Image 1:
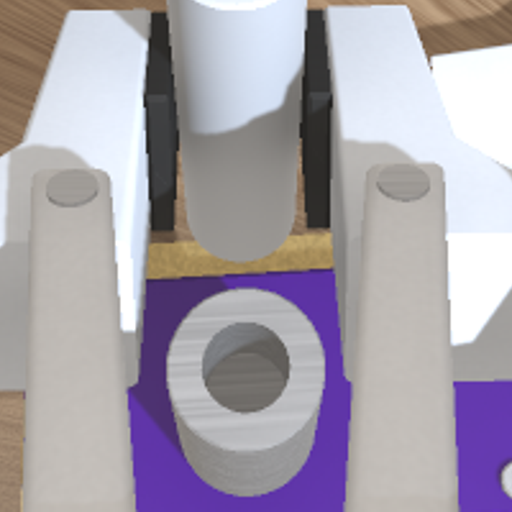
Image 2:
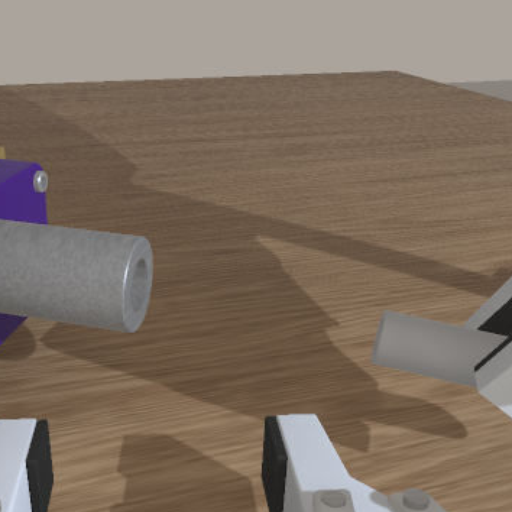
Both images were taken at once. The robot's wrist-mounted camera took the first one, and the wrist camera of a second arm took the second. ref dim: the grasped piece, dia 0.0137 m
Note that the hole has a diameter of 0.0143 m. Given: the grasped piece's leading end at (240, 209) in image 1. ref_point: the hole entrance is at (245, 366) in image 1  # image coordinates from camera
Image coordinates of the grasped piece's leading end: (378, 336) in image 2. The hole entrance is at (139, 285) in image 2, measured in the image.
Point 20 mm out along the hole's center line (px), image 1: (245, 335)
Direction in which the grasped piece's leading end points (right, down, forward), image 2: [-0.96, -0.23, 0.18]
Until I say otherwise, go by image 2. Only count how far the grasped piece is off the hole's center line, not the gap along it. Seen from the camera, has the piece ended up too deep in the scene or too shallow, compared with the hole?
Too deep
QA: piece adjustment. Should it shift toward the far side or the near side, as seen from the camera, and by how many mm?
Near side, 2 mm
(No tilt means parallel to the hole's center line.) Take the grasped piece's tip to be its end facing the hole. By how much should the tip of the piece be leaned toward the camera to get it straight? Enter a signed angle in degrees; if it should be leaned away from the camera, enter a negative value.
-2°
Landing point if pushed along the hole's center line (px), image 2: (139, 302)
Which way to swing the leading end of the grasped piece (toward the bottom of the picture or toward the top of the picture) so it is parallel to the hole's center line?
Down
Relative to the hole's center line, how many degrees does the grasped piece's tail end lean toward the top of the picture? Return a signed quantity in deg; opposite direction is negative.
-5
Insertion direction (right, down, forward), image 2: [-0.96, -0.15, 0.23]
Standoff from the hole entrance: 63 mm
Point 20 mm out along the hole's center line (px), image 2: (212, 295)
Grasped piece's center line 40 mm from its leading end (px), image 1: (237, 51)
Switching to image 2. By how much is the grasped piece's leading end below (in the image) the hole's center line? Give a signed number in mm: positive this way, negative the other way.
5
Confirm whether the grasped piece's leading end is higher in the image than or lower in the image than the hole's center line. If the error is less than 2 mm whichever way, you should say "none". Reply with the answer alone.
Lower
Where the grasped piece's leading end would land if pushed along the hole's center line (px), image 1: (243, 334)
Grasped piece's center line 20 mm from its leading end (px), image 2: (460, 355)
